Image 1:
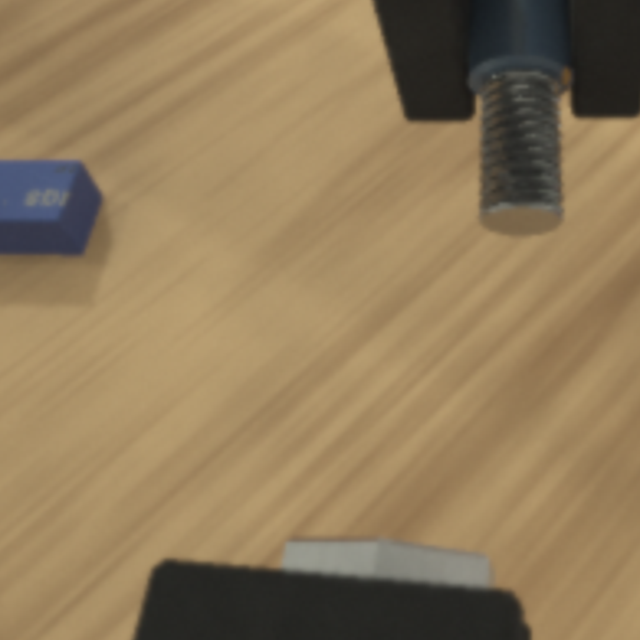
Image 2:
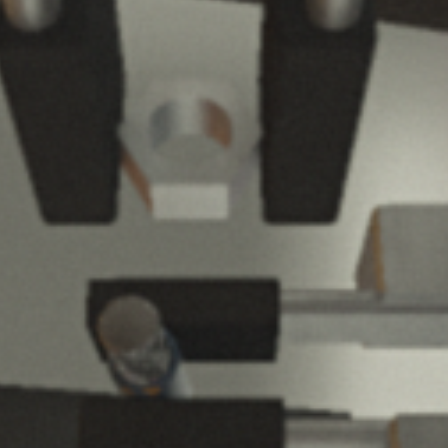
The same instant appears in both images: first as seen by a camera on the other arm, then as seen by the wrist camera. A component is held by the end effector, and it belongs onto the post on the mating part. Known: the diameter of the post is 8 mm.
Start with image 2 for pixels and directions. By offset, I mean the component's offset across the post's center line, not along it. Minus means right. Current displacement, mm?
-12 mm

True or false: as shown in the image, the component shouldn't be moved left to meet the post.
False

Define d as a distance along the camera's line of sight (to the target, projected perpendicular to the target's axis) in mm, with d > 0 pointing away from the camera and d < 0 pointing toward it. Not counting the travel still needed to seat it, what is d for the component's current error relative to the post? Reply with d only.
5

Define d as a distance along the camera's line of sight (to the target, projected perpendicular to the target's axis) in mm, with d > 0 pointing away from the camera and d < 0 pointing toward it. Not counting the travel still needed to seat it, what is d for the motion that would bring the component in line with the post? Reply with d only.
-5

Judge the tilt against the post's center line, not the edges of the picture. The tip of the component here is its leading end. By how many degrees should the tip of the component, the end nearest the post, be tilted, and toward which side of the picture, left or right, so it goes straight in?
5° to the right

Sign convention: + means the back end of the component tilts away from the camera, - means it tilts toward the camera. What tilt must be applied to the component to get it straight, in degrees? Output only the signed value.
-3
